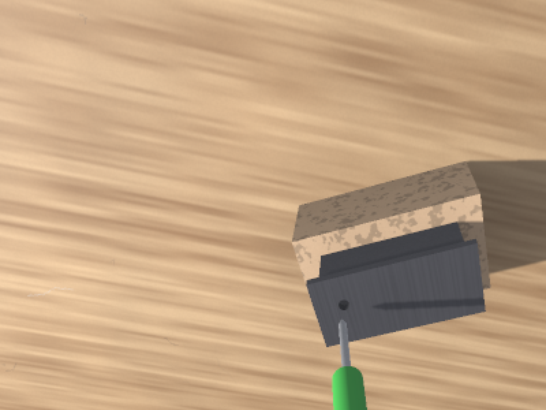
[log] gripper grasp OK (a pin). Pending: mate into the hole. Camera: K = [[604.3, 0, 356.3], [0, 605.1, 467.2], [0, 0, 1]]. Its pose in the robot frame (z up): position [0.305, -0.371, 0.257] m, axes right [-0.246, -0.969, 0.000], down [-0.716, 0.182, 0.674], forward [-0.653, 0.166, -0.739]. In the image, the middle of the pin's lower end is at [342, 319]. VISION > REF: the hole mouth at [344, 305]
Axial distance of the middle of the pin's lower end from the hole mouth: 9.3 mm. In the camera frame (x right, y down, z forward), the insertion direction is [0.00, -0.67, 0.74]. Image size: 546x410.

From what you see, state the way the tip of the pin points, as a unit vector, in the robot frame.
[-0.05, 0.07, -1.00]

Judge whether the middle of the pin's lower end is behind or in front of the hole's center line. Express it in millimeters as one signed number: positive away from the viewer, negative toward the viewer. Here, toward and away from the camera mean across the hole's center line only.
0.6

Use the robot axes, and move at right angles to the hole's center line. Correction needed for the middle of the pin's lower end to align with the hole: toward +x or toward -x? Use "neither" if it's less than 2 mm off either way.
neither

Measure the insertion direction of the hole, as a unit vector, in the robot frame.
[0.00, 0.00, -1.00]

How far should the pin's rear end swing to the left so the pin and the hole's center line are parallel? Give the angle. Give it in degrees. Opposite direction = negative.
3

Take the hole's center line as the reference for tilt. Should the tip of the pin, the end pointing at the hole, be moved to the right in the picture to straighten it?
Yes

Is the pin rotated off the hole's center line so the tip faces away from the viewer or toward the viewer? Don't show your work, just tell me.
Away

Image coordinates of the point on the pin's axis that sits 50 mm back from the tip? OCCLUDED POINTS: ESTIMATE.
[349, 399]

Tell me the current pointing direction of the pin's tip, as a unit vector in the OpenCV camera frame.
[-0.06, -0.62, 0.78]

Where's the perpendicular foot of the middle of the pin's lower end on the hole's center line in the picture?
[343, 318]

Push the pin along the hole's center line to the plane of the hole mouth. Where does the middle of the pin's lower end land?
[342, 306]
